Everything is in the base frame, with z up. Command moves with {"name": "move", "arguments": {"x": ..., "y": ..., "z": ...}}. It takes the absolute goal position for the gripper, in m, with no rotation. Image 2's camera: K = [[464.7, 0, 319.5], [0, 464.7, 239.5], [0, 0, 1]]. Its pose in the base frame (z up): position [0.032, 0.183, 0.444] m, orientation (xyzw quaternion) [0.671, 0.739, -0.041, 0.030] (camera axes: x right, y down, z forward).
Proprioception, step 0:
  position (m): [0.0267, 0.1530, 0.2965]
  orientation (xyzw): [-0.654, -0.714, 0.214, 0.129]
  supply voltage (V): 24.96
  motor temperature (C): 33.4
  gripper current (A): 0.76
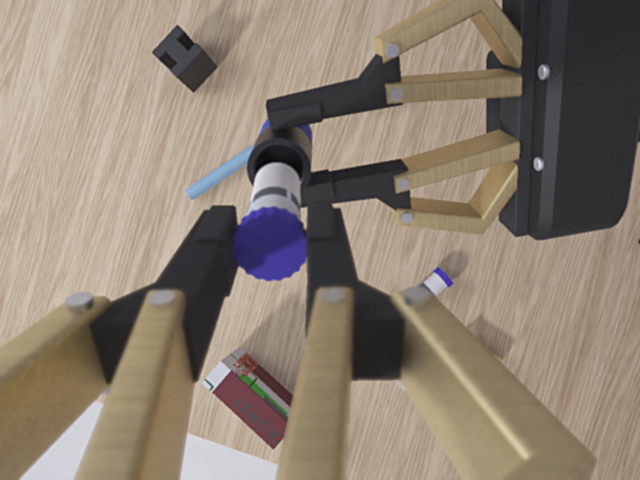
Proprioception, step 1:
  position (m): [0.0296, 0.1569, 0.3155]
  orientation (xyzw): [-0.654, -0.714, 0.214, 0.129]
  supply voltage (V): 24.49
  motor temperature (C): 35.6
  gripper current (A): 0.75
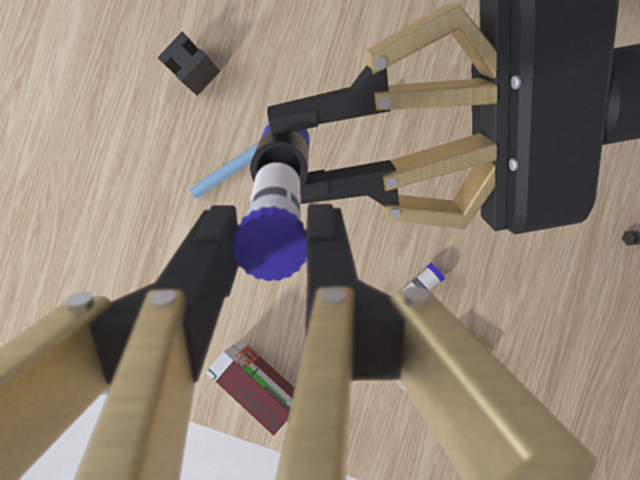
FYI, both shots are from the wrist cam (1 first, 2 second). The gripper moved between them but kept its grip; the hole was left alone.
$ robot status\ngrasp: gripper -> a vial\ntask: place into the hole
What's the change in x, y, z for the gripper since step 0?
[0.0029, 0.0039, 0.0190]
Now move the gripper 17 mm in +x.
{"name": "move", "arguments": {"x": 0.0466, "y": 0.1569, "z": 0.3155}}
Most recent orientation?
[-0.654, -0.714, 0.214, 0.129]
